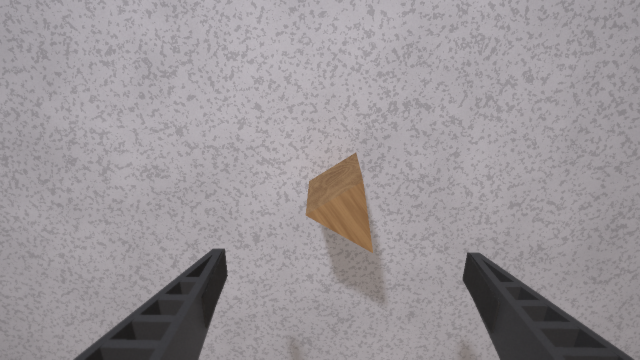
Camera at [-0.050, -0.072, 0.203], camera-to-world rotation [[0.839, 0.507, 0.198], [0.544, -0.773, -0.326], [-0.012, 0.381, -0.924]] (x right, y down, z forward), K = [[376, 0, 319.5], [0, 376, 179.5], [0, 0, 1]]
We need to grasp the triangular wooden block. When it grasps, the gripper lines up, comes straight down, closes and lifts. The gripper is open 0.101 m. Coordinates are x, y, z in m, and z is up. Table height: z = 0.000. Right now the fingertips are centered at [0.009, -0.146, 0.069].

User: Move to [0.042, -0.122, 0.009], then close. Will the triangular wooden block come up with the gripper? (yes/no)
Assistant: no
